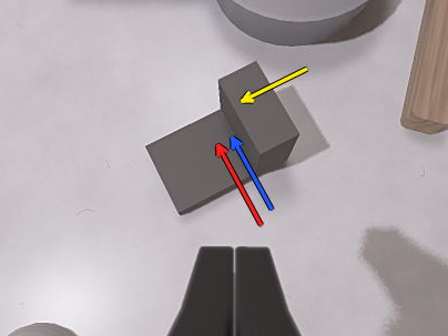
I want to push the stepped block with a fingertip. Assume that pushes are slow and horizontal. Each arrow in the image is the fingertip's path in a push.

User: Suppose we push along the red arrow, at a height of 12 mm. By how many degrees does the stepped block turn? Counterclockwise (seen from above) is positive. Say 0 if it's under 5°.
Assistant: -34
